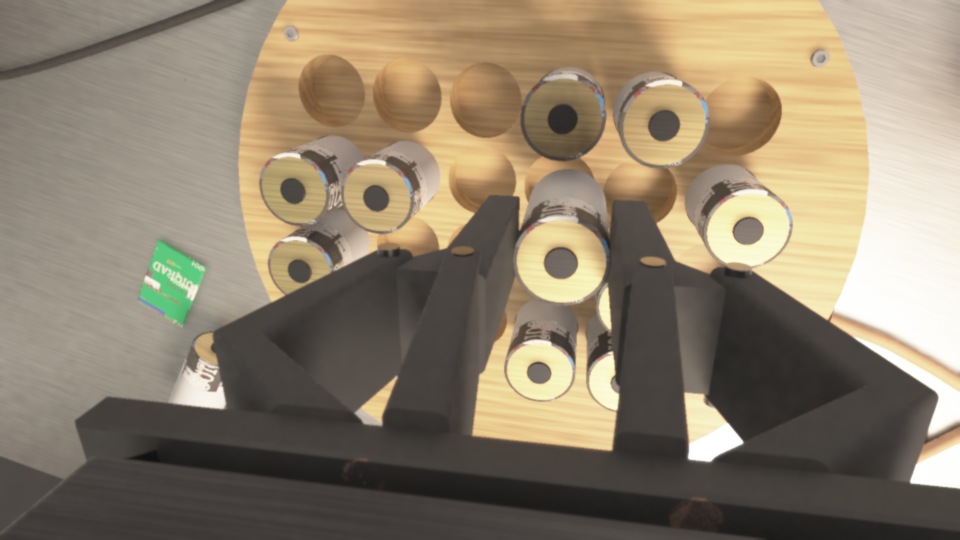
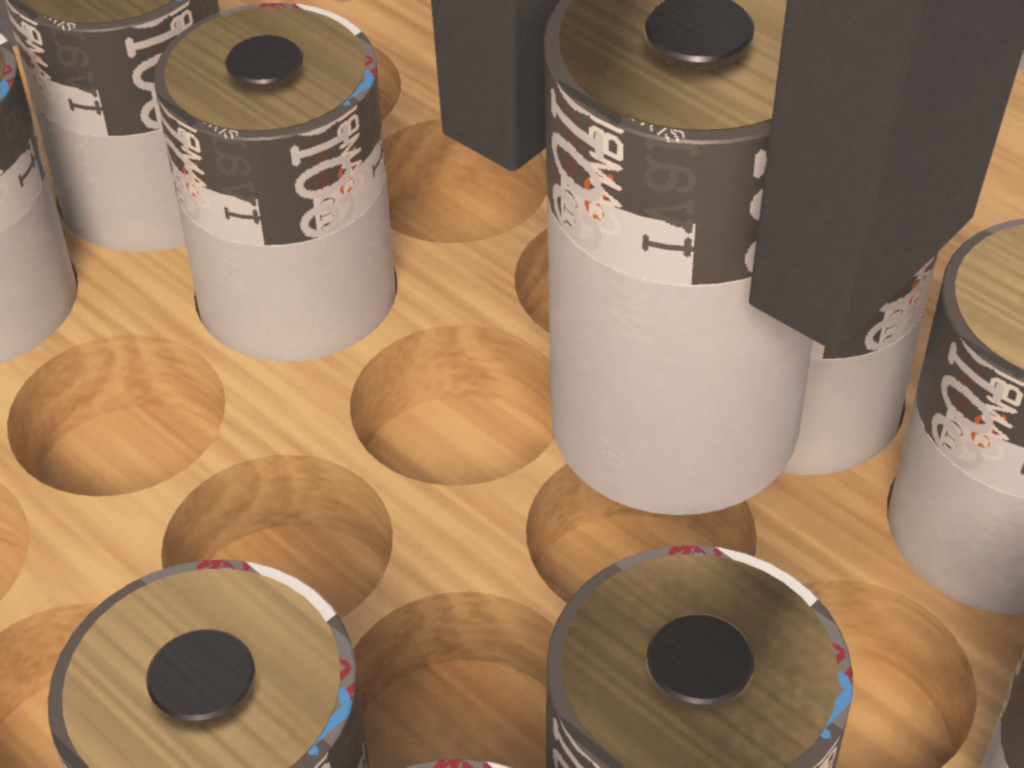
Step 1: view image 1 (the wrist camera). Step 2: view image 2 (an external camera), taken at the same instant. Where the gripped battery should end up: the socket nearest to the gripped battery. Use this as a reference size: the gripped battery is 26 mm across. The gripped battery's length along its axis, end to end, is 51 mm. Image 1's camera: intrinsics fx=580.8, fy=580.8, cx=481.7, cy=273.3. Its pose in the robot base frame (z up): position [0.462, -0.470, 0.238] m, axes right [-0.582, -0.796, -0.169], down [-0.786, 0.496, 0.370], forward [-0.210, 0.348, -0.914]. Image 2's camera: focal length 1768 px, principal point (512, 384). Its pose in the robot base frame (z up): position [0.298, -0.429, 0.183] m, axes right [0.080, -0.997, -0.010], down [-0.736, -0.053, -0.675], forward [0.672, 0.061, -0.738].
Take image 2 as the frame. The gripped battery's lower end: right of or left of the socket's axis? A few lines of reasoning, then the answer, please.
Tip at (674, 417), socket at (641, 531)
Gap along the axis ≈ 23.5 mm
Pushed straight in, it lands at (662, 552)
Its miss has a component of 23.4 px right
Scale that way ≈ 8.69 px/mm
Offset = 23.4 / 8.69 = 2.7 mm
Final answer: right
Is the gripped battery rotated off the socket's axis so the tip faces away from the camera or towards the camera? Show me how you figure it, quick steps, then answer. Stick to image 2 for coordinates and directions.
If it were straight, the gripped battery would be seen about 42° from end-on
It's seen about 40° from end-on
Its rear end leans 42 - 40 = 2° towards the camera, so its tip points away from the camera
Final answer: away
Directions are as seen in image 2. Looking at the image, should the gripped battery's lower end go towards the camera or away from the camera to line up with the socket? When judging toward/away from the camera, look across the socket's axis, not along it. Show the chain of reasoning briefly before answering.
Image 2: tip at (674, 417), socket at (641, 531)
Image 1: tip at (567, 206), socket at (559, 187)
Let g be the gap along the axis, d the offset away from image 2's camera, and s the offset to the right in image 2
s ≈ 2.7 mm
In image 2 it looks 12.2 mm out along the axis: 0.61 g + 0.79 d - 0.01 s = 12.2
In image 1 it looks 5.7 mm out along the axis: 0.24 g - 0.72 d - 0.66 s = 5.7
Solving: g = 23.4 mm, d = -2.6 mm
Final answer: away
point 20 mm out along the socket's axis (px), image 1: (556, 200)
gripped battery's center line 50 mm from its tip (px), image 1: (560, 262)
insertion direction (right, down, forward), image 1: [0.17, -0.37, 0.91]
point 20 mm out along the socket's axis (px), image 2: (649, 417)
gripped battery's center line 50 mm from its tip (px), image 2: (698, 36)
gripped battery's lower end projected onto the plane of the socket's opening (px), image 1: (569, 189)
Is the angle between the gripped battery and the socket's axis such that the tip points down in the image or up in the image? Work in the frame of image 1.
up
